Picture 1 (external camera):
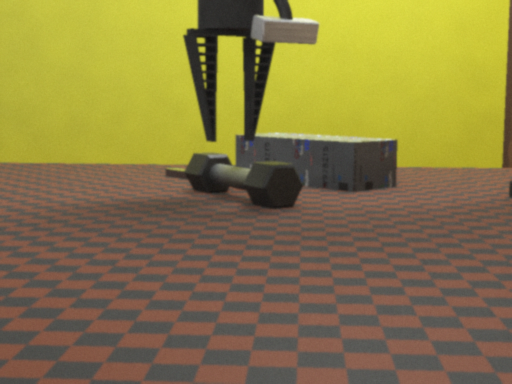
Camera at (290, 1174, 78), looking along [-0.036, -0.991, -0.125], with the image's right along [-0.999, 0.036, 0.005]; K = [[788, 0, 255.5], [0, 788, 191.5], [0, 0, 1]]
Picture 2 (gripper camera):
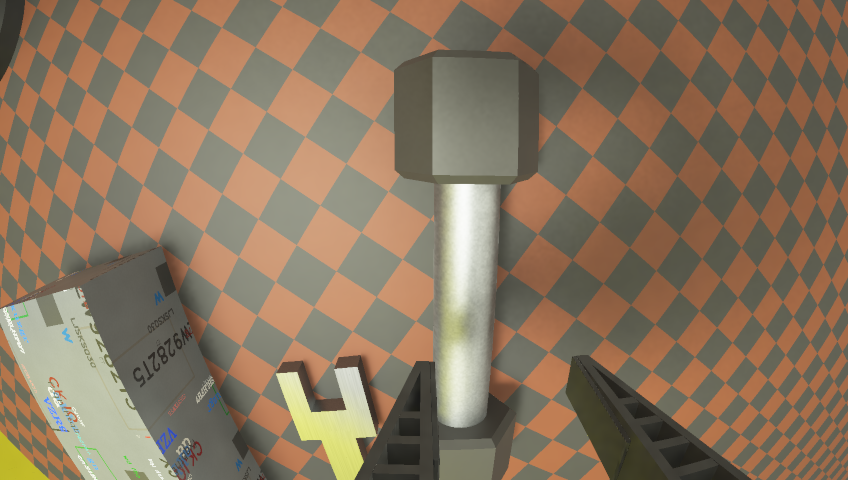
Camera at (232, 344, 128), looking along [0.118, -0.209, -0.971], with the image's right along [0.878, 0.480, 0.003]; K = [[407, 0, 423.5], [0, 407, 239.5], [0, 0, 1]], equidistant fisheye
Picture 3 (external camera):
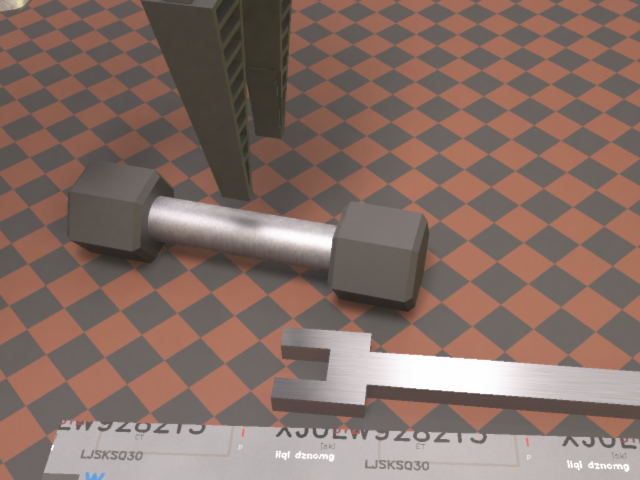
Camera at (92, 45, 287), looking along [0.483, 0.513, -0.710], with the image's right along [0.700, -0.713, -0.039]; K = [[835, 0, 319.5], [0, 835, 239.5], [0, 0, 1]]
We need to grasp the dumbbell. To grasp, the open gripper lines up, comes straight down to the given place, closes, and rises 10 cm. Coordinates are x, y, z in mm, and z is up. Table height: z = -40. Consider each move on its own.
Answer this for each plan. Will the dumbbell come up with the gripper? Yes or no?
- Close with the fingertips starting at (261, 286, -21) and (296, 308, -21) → Yes
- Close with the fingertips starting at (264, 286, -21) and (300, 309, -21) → Yes
